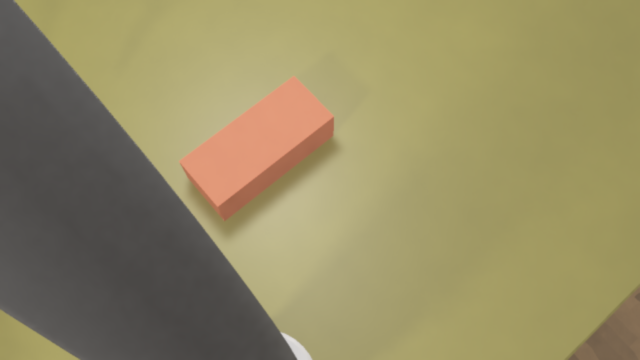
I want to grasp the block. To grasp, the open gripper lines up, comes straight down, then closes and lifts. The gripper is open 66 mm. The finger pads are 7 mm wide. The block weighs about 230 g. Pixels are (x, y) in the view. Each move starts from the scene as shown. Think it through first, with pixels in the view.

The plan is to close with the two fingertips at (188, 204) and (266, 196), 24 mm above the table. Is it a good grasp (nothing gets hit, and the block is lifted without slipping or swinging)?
Way in: clear.
The fingers overlap it by 14 mm from their tips.
They meet a corner or a slope.
That's too steep for friction to hold.
Answer: No.

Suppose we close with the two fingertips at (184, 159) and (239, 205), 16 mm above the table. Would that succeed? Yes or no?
Way in: clear.
The fingers overlap it by 22 mm from their tips.
Width at the pads: 54 mm
Once gripped, the pads press on it about 10° from head-on.
Weight: about 230 g
Center of mass: (259, 147), 51 mm horizontally from the middle of where it's gripped
The pads can hold that.
Answer: Yes

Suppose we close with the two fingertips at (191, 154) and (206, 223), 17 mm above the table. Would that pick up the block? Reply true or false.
Way in: clear.
The fingers overlap it by 21 mm from their tips.
They meet a corner or a slope.
That's too steep for friction to hold.
Answer: false

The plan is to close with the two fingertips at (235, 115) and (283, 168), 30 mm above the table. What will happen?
Way in: clear.
The fingers overlap it by 8 mm from their tips.
Width at the pads: 52 mm
Once gripped, the pads press on it head-on.
Weight: about 230 g
Center of mass: (259, 147), 2 mm horizontally from the middle of where it's gripped
The pads can hold that.
Answer: It's held firmly, and lifts cleanly.

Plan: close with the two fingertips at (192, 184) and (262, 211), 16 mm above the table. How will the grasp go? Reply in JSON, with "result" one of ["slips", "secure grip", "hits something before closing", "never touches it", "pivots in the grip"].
Way in: a finger hits the block at (189, 171).
Answer: {"result": "hits something before closing"}

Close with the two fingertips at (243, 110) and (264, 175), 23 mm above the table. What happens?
Way in: a finger hits the block at (260, 170).
Answer: A finger hits the block on the way in.
